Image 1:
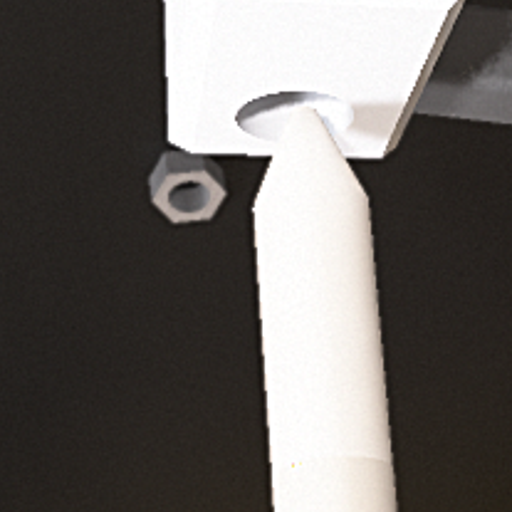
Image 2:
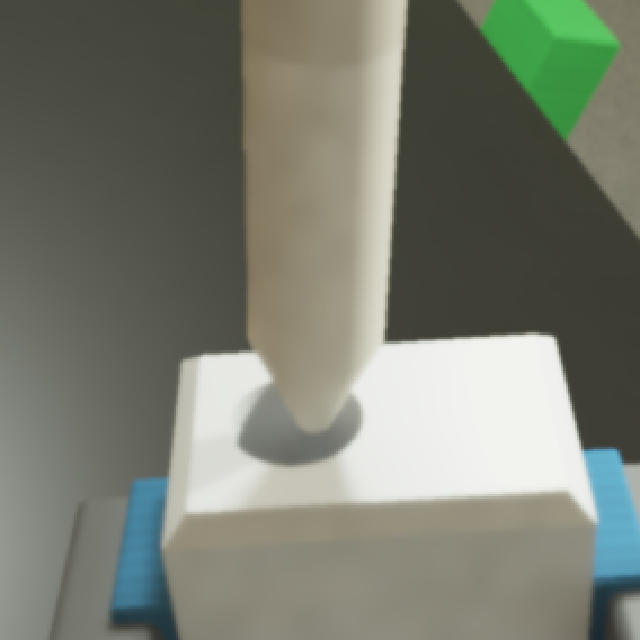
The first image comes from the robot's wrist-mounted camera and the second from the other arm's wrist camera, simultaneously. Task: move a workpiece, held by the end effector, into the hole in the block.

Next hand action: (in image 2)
Tilt the workpiece's tail end 5.2° to the left, pivoting on its tip. Move the workpiece 1.5 mm to the left and 0.8 mm further from the camera. Then guide it straight in.
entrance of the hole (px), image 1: (294, 117)
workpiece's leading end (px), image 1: (304, 113)
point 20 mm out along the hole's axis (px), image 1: (303, 306)
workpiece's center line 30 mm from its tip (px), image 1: (326, 394)
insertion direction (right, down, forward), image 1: [-0.06, -0.98, 0.17]
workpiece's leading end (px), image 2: (313, 421)
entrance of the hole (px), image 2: (296, 419)
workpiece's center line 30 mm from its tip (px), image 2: (320, 127)
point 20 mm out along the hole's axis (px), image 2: (276, 234)
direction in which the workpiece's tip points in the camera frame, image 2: [-0.05, 0.78, 0.62]
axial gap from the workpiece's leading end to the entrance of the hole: 0.3 mm
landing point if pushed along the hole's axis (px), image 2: (313, 423)
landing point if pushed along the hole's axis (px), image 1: (303, 111)
